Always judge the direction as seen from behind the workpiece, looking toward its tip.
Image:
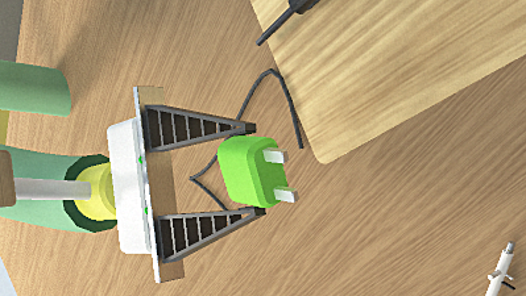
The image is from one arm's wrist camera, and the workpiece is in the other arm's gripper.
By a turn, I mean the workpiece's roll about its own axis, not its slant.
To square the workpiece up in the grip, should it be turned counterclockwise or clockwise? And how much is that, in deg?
counterclockwise, 19.4 degrees
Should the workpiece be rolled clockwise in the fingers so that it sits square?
no
